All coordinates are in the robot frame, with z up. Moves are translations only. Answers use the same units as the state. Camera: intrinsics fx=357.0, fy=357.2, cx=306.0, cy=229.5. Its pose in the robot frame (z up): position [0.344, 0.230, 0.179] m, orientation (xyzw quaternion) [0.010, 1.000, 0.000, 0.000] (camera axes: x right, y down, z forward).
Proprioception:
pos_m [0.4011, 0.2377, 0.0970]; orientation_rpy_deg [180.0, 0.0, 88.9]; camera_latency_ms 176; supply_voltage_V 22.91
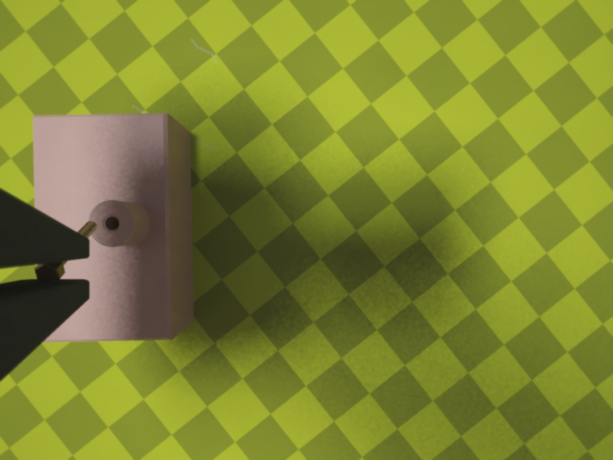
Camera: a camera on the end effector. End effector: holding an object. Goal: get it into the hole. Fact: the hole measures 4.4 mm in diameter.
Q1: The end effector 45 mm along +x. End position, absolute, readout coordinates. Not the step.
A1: [0.4461, 0.2377, 0.0970]
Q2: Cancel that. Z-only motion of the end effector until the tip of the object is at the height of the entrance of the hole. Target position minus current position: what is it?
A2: [0.0000, 0.0000, -0.0102]
